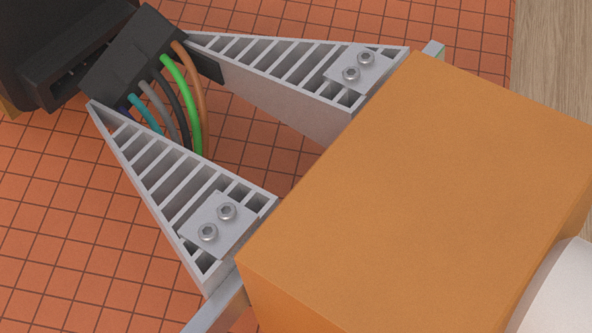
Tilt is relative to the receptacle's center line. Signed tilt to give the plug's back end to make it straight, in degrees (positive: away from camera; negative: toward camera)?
+2.6°
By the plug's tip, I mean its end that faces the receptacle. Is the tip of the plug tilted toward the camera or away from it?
away
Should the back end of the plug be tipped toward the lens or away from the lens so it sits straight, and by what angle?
Away from the lens, 2.6°
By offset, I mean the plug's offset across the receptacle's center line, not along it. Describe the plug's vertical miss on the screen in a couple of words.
Too far up
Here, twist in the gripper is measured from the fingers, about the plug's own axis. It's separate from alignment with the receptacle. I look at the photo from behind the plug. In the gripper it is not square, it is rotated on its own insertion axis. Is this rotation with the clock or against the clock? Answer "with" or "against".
against
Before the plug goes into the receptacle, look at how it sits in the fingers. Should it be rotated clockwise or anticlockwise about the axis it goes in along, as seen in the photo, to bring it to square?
It should be rotated clockwise.
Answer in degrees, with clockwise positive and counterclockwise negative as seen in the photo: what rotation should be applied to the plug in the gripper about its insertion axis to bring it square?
+28.7°
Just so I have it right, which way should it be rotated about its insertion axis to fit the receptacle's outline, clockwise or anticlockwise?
Clockwise
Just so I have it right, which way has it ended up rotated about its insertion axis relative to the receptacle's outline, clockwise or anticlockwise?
Anticlockwise
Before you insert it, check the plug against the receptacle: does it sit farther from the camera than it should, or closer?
Closer
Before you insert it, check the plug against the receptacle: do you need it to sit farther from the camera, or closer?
Farther
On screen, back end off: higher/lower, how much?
Lower, 5.9°
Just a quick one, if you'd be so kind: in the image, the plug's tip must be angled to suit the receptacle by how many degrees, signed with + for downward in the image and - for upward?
+5.9°
